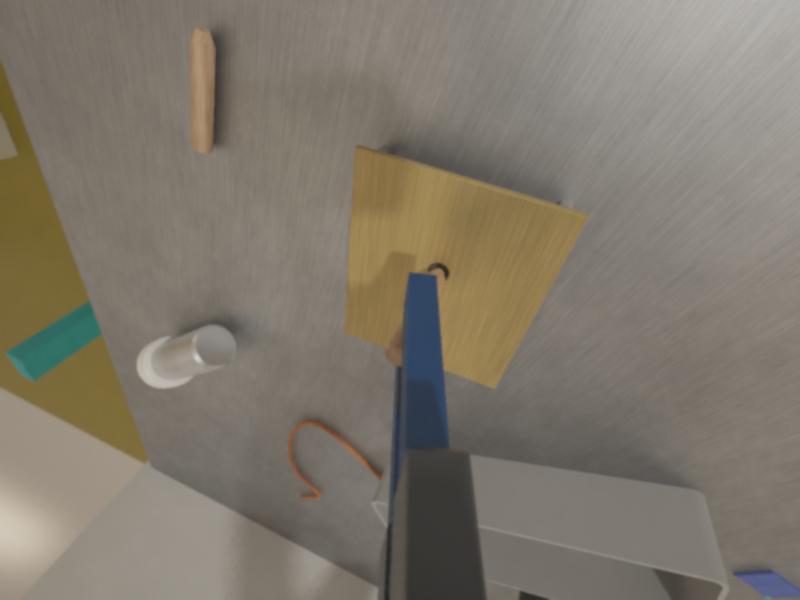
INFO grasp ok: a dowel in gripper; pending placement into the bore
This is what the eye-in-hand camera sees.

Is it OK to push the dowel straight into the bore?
Yes. It's lined up and straight, so slide it straight in.
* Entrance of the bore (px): [438, 272]
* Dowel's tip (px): [438, 272]
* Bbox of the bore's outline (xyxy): [427, 262, 449, 281]
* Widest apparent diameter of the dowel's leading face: 11 px
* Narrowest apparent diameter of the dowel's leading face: 9 px
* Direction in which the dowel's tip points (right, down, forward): [0.31, -0.60, 0.73]
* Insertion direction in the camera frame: [0.31, -0.59, 0.74]
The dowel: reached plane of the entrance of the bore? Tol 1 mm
Yes
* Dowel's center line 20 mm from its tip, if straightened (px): [424, 301]
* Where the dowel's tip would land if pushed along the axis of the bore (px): [438, 272]
